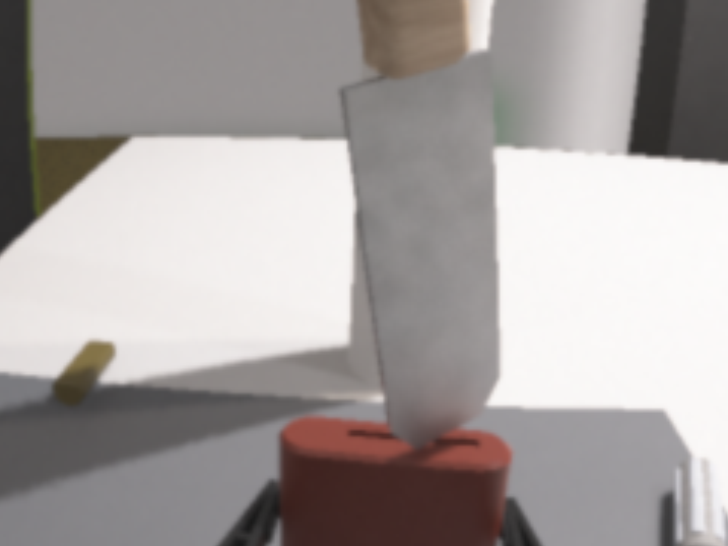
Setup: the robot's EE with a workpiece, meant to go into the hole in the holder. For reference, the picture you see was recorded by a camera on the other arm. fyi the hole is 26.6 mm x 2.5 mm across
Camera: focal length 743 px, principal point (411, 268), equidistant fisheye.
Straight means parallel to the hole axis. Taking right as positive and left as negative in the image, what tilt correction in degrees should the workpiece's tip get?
-8°
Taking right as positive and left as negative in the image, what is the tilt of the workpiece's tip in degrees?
8°
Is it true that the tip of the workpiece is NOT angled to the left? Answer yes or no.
yes
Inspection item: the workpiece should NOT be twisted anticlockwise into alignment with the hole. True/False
True
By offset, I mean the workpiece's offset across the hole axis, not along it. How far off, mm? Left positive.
-6.9 mm
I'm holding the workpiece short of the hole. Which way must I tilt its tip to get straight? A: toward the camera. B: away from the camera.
A
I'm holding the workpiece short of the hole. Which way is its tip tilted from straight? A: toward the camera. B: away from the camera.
B
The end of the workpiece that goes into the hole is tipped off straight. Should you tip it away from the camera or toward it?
toward
